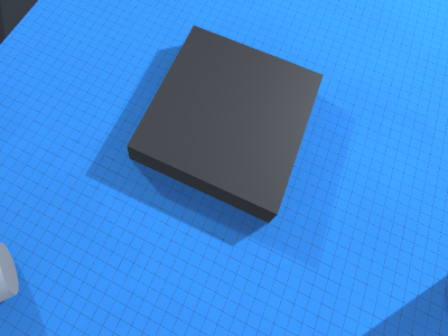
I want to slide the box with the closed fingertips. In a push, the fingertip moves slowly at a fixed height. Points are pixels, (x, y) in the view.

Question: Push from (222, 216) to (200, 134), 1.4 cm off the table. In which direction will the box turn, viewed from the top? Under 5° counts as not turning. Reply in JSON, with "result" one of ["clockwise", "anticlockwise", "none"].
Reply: {"result": "clockwise"}

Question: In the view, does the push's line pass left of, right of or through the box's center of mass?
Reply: Left of it

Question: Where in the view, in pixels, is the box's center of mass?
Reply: (228, 115)

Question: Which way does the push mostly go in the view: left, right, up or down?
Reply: up
